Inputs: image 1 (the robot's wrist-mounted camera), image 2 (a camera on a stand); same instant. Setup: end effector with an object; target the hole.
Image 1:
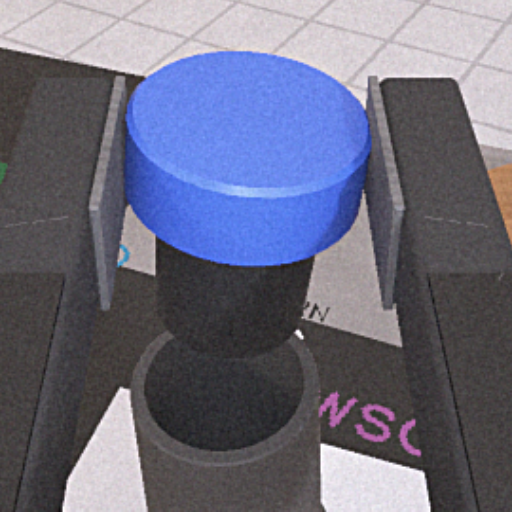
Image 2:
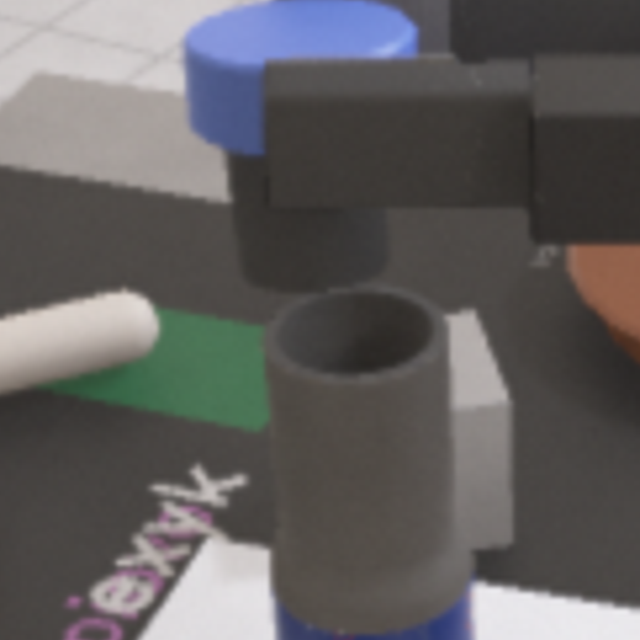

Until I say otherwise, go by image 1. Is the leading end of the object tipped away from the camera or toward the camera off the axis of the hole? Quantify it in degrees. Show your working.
If it were straight, the object would be seen about 45° from end-on
It's seen about 45° from end-on
Its top leans 45 - 45 = 0°
Answer: 0 degrees
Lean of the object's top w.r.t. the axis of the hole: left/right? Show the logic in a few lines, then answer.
Leading end at (229, 298)
30 mm back along its center line: (244, 170)
If it were straight, that would be at (219, 169)
The difference has a component of 24.7 px right
At about 5.83 px/mm, that's 24.7 / 5.83 = 4.2 mm
Its top leans asin(4.2 / 30) = 8° that way, so its leading end points left
Answer: Right
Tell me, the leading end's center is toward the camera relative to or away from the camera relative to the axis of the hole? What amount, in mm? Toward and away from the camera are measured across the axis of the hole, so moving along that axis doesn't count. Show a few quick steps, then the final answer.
Image 1: leading end at (229, 298), hole at (224, 380)
Image 2: leading end at (313, 264), hole at (355, 332)
Let g be the gap along the axis, d the offset away from image 1's camera, and s the offset to the right in image 1
s ≈ 2.1 mm
In image 1 it looks 13.9 mm out along the axis: 0.65 g + 0.76 d - 0.01 s = 13.9
In image 2 it looks 12.4 mm out along the axis: 0.86 g - 0.02 d + 0.51 s = 12.4
Solving: g = 13.3 mm, d = 6.9 mm
Answer: 6.9 mm away
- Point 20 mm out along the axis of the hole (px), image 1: (217, 301)
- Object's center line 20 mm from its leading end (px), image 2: (305, 156)
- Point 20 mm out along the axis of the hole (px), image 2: (349, 234)
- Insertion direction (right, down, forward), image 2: [0.05, 0.72, 0.69]
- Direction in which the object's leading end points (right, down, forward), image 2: [0.05, 0.81, 0.59]
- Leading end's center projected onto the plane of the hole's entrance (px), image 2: (317, 329)
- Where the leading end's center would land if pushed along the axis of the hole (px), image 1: (233, 349)
